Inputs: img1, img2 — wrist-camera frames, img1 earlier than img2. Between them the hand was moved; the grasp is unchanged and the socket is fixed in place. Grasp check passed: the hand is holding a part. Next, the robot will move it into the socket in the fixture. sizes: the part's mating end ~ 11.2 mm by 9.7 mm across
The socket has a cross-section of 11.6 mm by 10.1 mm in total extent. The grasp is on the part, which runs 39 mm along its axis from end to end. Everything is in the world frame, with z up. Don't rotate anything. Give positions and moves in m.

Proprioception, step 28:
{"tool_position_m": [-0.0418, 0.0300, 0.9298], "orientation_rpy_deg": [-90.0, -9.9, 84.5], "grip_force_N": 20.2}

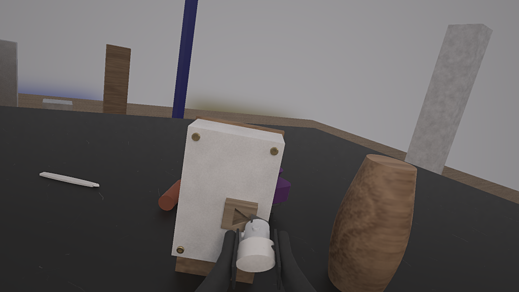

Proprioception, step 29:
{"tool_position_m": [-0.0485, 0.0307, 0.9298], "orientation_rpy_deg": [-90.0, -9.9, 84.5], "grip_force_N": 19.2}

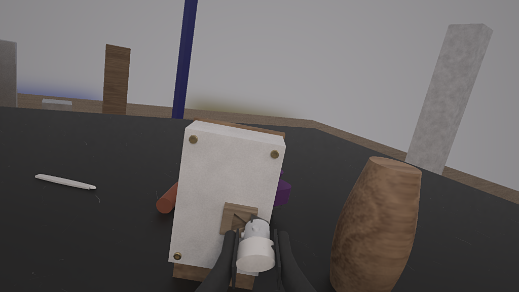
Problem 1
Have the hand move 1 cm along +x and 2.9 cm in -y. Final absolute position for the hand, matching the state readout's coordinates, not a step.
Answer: [-0.0385, 0.0017, 0.9298]
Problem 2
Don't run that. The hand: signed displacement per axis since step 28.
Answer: [-0.0067, 0.0007, 0.0000]
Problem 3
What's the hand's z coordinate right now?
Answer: 0.9298 m
